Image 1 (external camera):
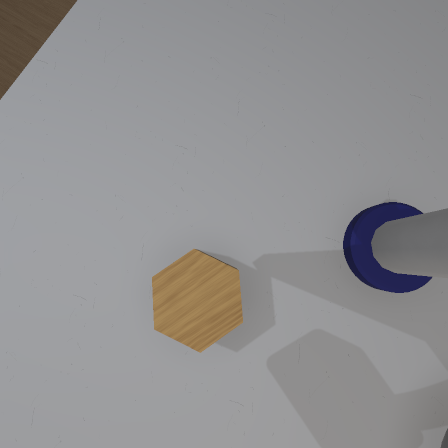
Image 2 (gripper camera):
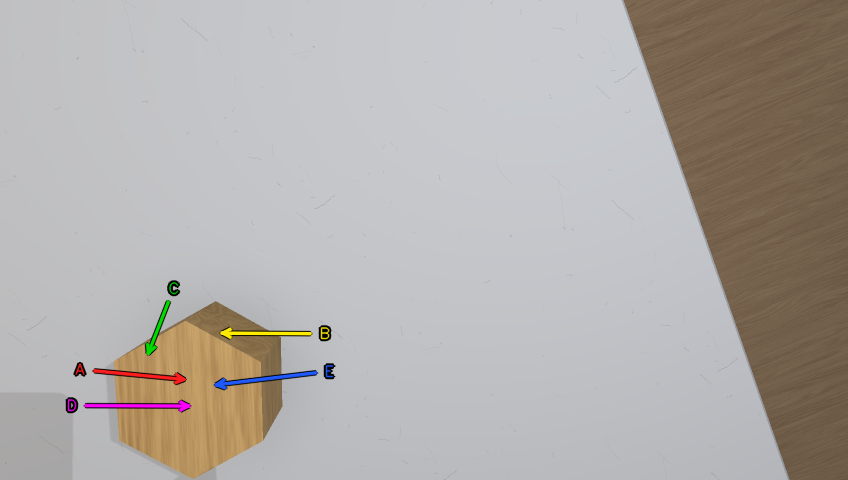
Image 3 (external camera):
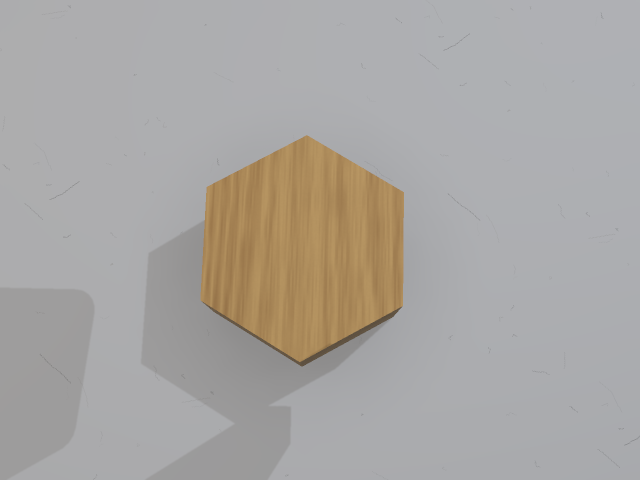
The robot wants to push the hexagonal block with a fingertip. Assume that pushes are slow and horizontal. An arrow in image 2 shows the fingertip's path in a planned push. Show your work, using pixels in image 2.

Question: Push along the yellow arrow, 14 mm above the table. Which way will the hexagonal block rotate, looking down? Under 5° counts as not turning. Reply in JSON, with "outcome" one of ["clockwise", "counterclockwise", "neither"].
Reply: Center of mass: [204, 385]
Path: [310, 333] to [222, 333]
Looking along the push, its line passes 29 mm right of the center of mass.
Pushing on the right turns it counterclockwise.
Answer: {"outcome": "counterclockwise"}
